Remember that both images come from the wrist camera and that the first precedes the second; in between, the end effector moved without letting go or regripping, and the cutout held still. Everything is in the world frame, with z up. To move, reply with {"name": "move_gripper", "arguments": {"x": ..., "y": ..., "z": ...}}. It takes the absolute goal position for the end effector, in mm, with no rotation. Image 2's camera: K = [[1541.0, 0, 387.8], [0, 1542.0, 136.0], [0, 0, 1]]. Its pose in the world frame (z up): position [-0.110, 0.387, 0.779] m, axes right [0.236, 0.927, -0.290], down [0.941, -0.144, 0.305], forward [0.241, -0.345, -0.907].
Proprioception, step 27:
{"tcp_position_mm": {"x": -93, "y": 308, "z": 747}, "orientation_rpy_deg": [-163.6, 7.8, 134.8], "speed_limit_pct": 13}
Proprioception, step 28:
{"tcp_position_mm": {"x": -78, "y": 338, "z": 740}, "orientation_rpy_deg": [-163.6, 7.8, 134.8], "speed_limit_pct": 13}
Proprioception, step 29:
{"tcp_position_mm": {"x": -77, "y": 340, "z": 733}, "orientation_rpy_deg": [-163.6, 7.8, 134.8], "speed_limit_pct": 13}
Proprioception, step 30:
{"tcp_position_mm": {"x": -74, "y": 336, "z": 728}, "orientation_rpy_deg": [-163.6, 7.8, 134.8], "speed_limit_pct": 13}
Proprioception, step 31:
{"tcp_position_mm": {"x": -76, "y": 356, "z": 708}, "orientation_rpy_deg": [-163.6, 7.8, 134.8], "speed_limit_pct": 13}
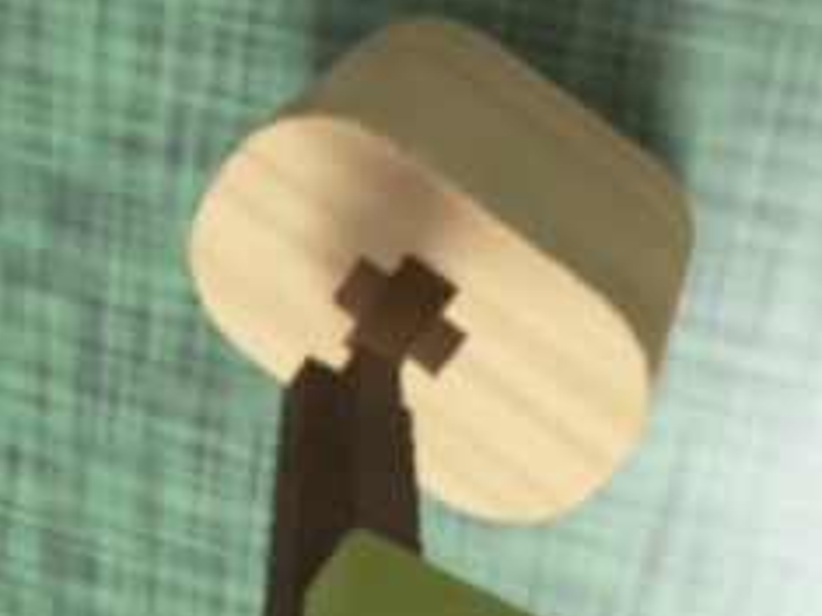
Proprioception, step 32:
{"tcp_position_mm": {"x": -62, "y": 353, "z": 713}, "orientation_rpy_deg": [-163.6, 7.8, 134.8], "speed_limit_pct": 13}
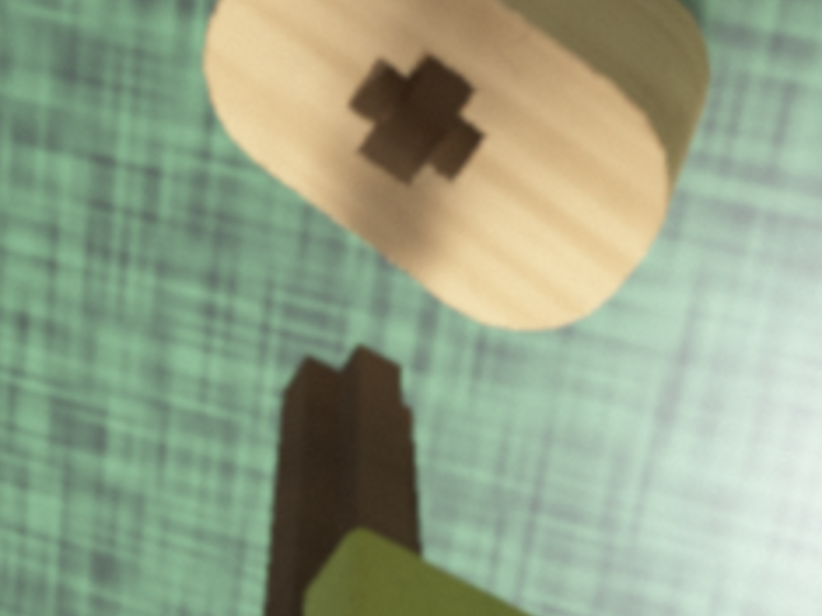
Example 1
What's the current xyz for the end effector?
{"x": -62, "y": 353, "z": 713}
